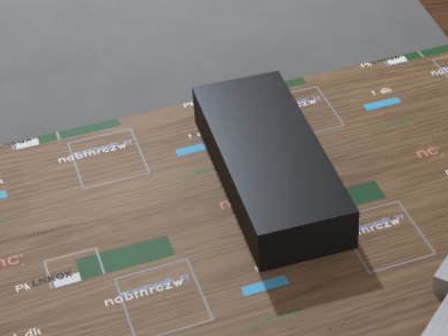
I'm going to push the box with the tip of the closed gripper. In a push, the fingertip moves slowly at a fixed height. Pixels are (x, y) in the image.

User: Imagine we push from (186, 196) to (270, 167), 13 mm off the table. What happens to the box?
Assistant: It slides along with almost no turn.
